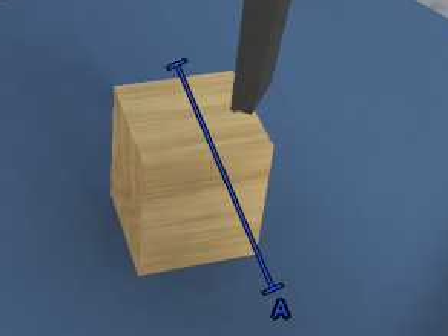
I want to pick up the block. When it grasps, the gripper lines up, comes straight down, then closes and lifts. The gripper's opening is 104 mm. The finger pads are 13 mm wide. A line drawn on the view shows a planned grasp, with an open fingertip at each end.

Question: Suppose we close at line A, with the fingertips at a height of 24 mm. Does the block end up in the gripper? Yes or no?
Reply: Yes
